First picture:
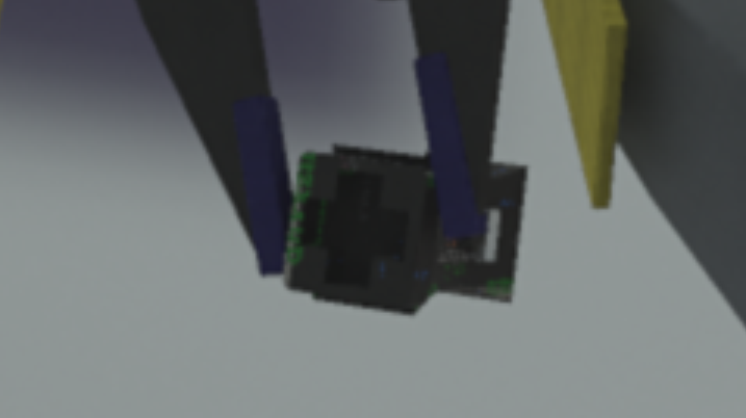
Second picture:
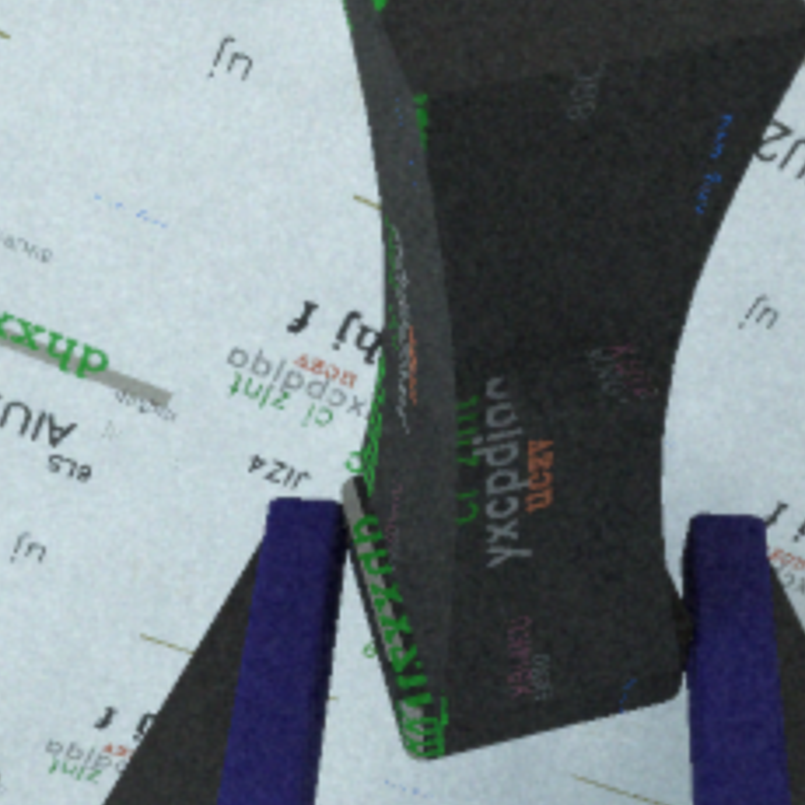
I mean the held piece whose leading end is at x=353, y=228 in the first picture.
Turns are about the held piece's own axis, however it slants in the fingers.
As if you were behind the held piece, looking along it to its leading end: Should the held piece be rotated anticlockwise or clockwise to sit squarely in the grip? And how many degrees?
19° clockwise
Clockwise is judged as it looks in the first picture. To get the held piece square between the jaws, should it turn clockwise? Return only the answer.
No
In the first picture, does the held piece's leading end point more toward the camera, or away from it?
Toward
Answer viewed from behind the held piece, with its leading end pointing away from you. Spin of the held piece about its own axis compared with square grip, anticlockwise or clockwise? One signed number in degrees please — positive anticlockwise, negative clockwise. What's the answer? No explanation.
19
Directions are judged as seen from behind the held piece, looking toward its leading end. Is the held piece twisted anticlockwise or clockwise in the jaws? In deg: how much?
19° anticlockwise
